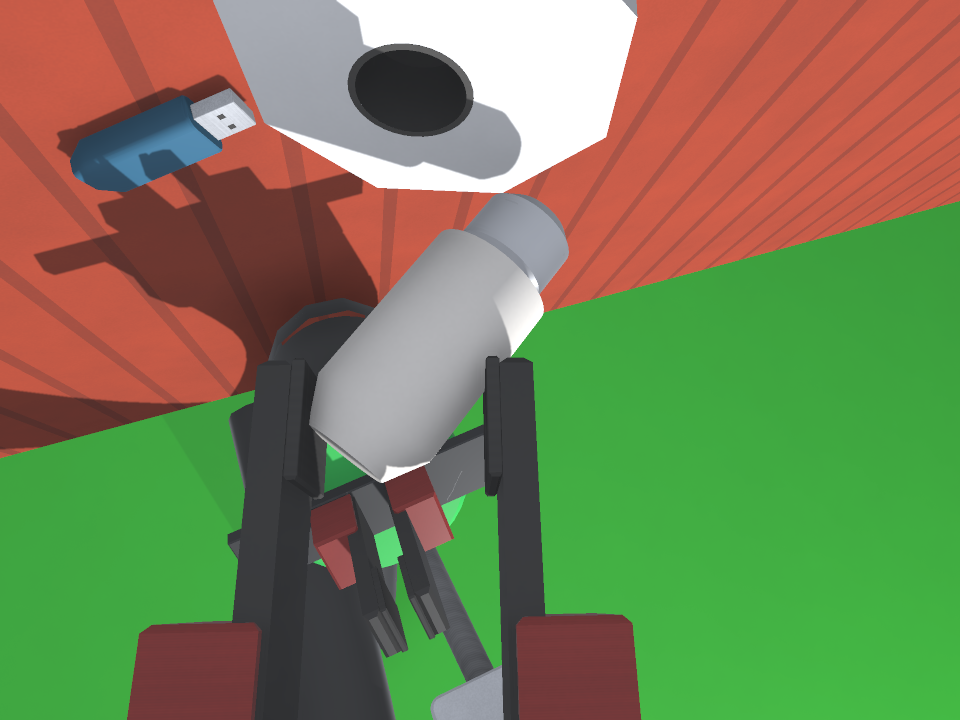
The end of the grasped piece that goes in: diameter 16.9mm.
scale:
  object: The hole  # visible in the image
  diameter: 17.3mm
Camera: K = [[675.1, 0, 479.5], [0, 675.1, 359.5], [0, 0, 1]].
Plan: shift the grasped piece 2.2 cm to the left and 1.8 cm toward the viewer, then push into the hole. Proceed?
Not yet. Tilt the grasped piece's tail end 33° to the right and 3° toward the viewer, pivoting on its tip. Then make that move, and slide it straight in.

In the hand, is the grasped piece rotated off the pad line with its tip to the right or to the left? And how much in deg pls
37° right
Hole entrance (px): (411, 93)
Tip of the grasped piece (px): (536, 220)
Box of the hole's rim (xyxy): [355, 49, 466, 131]
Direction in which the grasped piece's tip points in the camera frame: [0.59, -0.75, 0.28]
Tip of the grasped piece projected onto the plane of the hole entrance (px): (537, 175)
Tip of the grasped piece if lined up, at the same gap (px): (405, 143)
